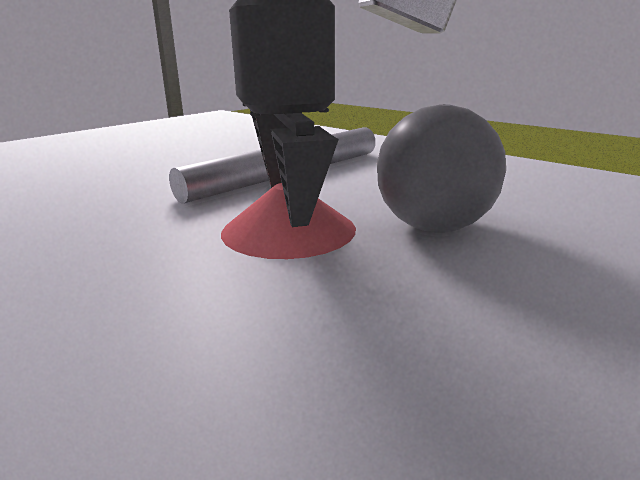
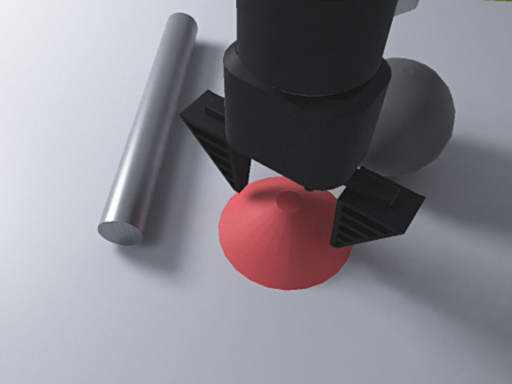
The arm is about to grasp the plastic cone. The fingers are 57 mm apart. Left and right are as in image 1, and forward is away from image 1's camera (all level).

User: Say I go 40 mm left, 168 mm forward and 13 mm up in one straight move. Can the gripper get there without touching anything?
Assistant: No.
